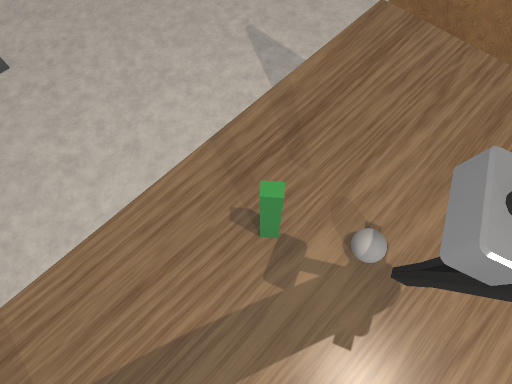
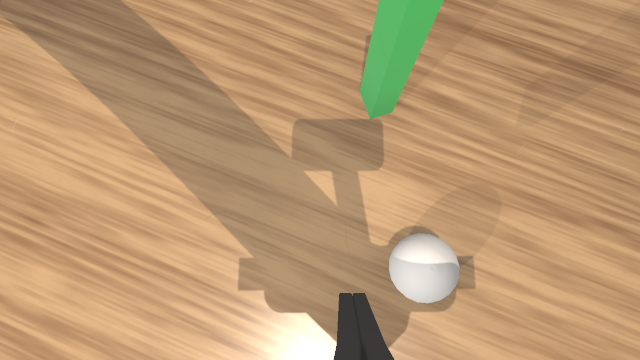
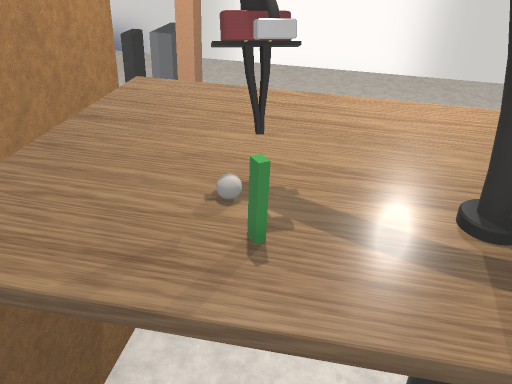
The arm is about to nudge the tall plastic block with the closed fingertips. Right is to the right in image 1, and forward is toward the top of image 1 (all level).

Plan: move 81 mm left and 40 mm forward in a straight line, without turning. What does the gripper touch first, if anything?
Nothing
